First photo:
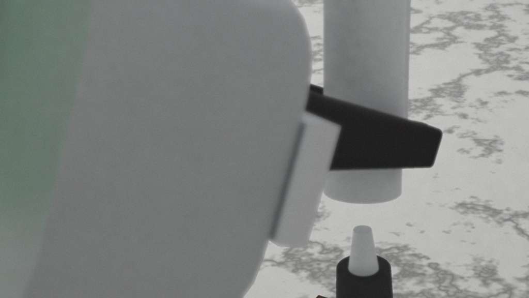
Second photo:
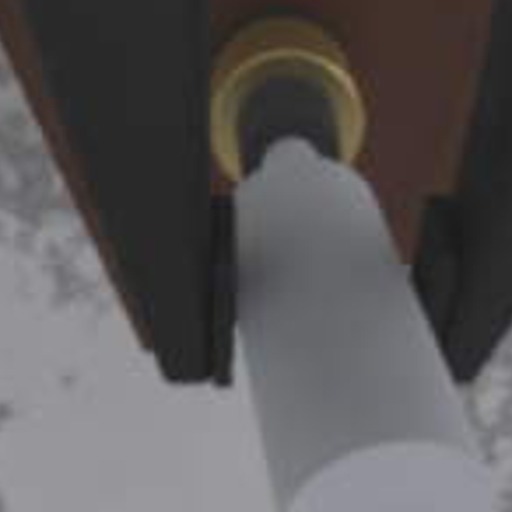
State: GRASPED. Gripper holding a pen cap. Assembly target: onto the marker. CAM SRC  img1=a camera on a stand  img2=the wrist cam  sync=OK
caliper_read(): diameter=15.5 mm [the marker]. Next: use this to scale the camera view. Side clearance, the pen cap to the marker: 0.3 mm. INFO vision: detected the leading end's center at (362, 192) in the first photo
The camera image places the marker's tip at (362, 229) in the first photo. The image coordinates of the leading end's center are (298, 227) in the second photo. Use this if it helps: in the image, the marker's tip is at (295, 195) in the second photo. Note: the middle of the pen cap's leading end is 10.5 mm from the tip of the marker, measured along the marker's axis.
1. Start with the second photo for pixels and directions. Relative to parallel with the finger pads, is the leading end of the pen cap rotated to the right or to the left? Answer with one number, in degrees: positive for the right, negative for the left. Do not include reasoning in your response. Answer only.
-6
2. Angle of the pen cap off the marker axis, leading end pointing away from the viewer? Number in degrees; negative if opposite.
-9
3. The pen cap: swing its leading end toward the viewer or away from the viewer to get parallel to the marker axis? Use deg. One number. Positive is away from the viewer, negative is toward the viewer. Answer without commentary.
9
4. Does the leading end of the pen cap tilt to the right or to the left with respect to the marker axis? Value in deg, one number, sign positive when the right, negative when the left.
-5
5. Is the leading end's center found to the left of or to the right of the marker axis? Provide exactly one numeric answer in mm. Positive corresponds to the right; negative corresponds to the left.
-0.1
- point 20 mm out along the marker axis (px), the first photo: (360, 157)
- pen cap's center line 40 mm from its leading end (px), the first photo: (364, 29)
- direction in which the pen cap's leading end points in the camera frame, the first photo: [0.01, 0.97, 0.24]
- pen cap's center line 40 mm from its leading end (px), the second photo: (366, 445)
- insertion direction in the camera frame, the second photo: [0.02, -0.51, 0.86]
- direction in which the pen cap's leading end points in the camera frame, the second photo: [-0.10, -0.63, 0.77]
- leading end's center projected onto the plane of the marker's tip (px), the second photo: (294, 196)
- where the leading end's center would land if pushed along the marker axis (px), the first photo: (363, 229)
